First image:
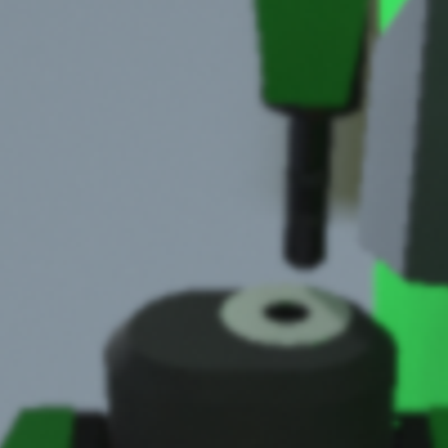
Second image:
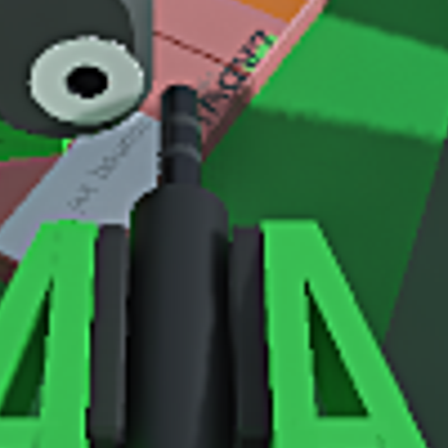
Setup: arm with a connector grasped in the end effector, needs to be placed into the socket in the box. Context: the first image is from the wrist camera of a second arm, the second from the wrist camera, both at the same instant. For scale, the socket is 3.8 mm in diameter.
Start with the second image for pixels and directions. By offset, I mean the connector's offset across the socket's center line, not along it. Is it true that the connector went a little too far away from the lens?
Yes

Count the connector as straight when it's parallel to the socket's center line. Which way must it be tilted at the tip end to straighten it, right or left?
left

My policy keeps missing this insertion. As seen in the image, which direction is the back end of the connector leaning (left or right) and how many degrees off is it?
Left, 2.5 degrees

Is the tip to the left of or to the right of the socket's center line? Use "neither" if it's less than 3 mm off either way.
Right

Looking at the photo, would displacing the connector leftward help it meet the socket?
Yes

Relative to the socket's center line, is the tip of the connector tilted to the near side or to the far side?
Near side
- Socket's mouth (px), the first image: [286, 313]
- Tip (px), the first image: [303, 263]
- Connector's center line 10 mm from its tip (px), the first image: [309, 149]
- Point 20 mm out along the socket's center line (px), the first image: [289, 56]
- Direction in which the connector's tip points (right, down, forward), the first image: [-0.03, 0.80, 0.60]
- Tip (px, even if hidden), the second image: [179, 94]
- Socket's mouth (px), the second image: [86, 81]
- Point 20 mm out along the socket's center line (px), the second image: [85, 258]
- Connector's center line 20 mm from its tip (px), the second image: [179, 275]
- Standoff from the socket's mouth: 0.2 mm
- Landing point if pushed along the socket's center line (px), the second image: [179, 92]
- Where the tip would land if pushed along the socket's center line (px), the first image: [303, 266]

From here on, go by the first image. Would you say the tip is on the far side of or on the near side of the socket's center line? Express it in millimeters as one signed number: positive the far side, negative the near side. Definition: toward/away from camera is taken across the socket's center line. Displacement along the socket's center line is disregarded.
8.0
